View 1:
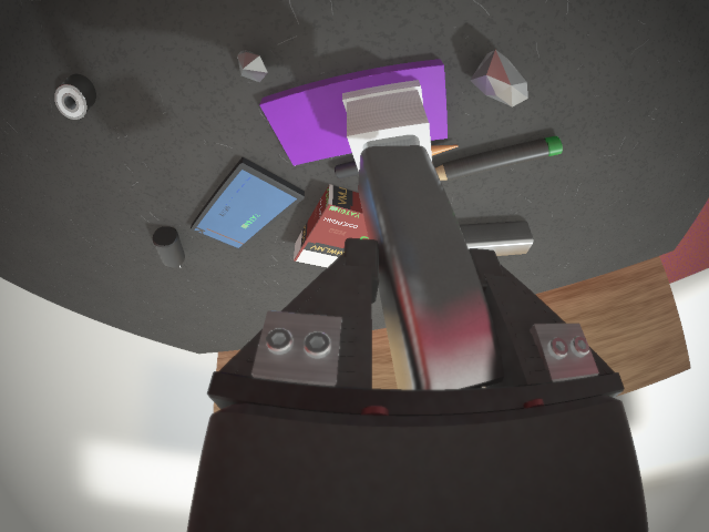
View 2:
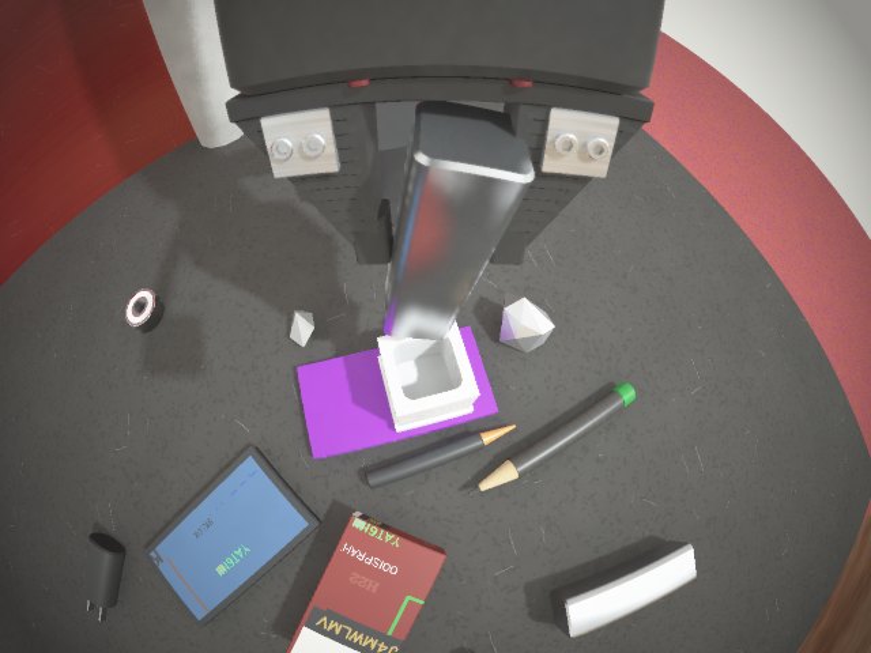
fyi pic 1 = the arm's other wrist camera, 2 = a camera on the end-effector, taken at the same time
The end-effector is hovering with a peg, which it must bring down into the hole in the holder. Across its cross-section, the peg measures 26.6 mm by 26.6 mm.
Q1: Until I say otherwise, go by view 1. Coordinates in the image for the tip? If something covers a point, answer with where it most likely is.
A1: (390, 169)
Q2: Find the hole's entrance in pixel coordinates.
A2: (393, 158)
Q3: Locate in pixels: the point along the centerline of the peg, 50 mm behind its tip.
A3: (423, 277)
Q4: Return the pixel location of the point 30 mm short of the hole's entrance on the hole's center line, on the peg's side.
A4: (400, 203)
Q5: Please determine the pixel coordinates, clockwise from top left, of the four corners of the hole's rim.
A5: (360, 142), (418, 133), (422, 173), (371, 181)
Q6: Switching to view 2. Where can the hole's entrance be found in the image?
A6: (427, 365)
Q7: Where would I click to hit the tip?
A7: (415, 310)
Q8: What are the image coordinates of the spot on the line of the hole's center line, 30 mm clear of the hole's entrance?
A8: (430, 342)
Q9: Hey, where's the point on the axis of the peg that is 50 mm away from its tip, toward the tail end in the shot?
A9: (440, 234)
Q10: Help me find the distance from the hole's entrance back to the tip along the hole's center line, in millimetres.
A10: 25 mm
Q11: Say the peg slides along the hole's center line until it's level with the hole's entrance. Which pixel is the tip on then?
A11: (415, 332)
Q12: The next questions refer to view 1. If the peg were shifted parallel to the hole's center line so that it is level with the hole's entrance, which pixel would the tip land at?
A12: (385, 132)
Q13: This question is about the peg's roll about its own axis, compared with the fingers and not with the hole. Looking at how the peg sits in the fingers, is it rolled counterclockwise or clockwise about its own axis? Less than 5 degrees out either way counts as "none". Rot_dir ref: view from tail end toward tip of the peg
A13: none
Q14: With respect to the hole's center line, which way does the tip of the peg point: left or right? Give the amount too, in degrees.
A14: left, 8 degrees
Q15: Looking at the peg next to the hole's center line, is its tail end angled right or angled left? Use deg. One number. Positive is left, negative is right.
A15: -8
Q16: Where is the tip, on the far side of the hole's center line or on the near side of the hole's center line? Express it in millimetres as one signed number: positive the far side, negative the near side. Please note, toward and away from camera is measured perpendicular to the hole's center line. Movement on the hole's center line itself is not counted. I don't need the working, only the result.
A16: -17
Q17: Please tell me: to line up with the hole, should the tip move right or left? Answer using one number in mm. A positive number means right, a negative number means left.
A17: 2
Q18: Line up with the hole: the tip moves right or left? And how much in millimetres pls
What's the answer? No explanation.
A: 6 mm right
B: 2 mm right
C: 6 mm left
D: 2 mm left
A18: B
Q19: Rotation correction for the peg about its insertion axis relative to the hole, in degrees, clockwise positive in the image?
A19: -16
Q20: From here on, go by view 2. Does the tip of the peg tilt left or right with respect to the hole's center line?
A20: left
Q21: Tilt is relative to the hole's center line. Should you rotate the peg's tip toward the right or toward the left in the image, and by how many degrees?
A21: Toward the right, 7°
